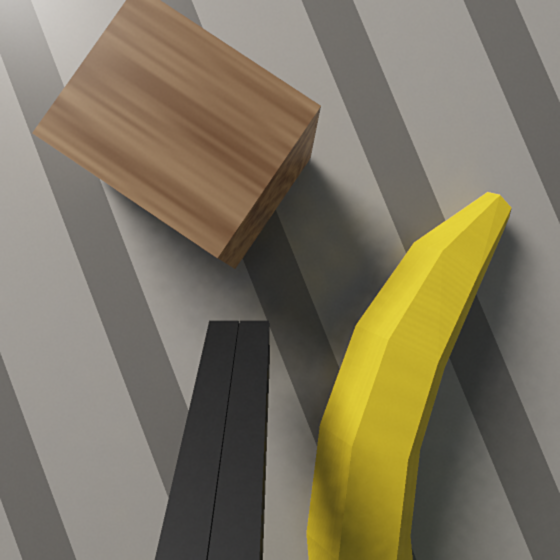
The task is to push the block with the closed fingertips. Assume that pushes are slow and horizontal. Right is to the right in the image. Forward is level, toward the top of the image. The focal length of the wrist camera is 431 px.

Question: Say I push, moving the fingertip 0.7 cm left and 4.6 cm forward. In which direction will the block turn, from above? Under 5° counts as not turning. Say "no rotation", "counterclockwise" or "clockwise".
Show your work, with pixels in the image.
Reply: The push goes from [240, 336] to [212, 145].
In the image, it goes mostly up.
The center of mass is at [193, 147]. Projected to the push's height, it's at [189, 141].
The push's line passes right of the center of mass.
Pushing up, right of the center of mass, turns it counterclockwise.
Answer: counterclockwise
